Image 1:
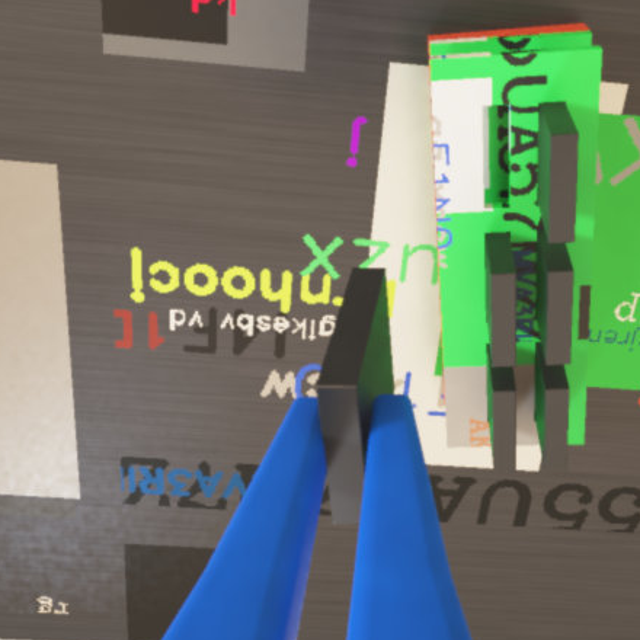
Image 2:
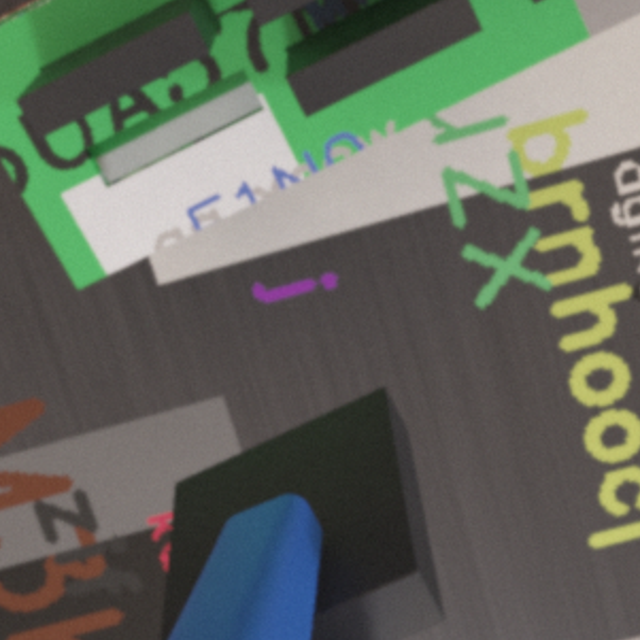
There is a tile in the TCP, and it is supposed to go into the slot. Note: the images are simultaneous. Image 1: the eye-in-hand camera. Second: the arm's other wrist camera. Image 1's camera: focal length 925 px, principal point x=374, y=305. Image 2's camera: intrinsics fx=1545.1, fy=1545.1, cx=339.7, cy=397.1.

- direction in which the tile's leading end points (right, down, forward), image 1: [0.12, -0.49, 0.86]
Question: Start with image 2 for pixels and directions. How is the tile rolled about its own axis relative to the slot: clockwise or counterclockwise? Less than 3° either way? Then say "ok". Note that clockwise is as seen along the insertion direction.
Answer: ok
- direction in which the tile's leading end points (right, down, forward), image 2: [-0.05, -0.44, 0.90]
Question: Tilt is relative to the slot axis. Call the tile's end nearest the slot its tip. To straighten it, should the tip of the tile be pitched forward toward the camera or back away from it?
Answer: The tip should be pitched back away from the camera.
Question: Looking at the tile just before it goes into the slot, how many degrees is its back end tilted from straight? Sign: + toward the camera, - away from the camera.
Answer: -3°
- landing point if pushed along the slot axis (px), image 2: x=294, y=267
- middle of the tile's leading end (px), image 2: x=290, y=455
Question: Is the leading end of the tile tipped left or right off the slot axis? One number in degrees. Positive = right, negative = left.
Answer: -2
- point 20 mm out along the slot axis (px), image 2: x=163, y=159
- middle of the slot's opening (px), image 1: x=496, y=158
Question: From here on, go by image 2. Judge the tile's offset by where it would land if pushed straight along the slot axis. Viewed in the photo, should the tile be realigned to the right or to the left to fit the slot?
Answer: Left
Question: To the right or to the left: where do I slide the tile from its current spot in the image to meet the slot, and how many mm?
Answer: To the left, 22.4 mm
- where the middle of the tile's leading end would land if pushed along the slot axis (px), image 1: x=388, y=187
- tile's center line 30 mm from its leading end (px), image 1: x=352, y=421
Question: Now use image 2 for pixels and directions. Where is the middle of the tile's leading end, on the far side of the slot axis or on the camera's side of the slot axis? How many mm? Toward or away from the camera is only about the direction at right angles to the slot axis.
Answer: far side, 19.0 mm
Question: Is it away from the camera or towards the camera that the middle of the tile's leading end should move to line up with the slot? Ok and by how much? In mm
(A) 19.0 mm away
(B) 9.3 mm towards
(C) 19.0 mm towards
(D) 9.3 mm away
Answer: C
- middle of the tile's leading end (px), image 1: x=374, y=329
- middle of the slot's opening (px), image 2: x=174, y=129
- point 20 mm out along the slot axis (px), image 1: x=502, y=187
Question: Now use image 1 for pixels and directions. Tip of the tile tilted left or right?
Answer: Right
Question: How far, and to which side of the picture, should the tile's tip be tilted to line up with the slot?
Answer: 4° to the left
